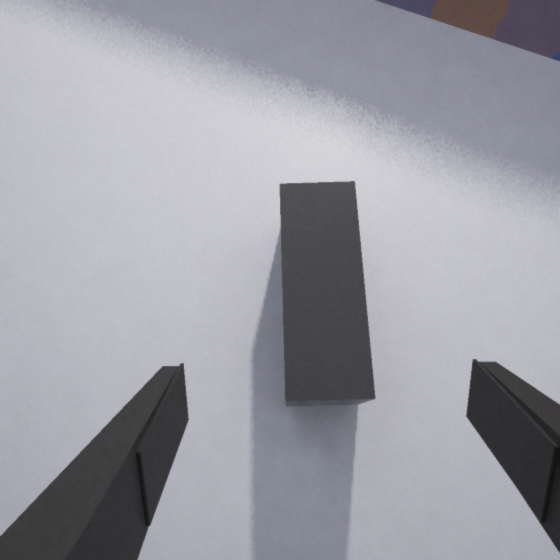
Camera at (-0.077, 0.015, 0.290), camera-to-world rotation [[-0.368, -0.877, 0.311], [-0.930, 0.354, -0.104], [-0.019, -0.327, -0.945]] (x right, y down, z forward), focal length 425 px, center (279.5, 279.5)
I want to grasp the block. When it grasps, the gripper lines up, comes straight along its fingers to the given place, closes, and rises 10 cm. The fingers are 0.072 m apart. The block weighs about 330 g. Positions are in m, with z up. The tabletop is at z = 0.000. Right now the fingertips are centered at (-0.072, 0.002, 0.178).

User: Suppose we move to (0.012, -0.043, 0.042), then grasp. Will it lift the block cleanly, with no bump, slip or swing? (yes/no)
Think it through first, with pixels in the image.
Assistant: Open fingertips: (262, 253) and (377, 251)
Their height above the table: 0.042 m
Way in: clear.
The fingers overlap it by 0.025 m from their tips.
Width at the pads: 0.046 m
Once gripped, the pads press on it head-on.
Weight: about 330 g
Center of mass: (319, 296)
The pads can hold that.
Answer: yes

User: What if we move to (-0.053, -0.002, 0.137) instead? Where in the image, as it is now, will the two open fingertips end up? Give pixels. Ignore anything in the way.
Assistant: (206, 344) and (405, 341)

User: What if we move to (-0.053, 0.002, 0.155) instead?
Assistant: (184, 340) and (409, 336)

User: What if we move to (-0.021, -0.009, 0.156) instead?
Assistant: (186, 241) and (395, 237)

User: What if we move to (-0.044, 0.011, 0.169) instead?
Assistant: (134, 313) and (380, 309)

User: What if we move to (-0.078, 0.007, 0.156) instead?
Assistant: (193, 419) and (435, 416)

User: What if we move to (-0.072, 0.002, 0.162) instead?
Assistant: (199, 396) and (446, 392)

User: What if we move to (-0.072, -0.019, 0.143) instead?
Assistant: (270, 375) and (484, 372)
